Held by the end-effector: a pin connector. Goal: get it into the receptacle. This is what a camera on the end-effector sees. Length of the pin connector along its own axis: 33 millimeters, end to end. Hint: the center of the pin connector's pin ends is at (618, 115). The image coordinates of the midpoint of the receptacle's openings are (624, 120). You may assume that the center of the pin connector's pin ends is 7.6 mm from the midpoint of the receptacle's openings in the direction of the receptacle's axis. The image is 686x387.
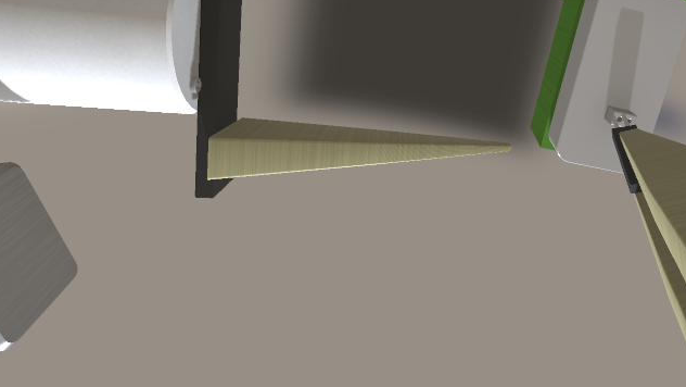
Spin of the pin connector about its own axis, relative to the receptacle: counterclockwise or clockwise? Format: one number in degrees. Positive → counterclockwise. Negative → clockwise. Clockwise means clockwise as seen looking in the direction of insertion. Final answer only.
27
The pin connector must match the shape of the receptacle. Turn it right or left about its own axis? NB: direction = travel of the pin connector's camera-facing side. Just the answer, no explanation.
Right
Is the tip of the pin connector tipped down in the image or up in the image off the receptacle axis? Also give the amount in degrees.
Up, 22°
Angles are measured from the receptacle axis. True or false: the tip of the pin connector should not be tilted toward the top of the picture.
True
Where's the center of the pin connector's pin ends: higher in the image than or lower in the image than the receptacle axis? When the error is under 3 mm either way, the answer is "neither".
Higher
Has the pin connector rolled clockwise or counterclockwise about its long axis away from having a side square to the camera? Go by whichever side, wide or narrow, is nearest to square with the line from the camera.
Clockwise
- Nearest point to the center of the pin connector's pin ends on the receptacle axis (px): (632, 126)
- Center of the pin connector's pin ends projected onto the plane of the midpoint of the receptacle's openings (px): (611, 110)
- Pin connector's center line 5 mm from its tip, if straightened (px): (623, 120)
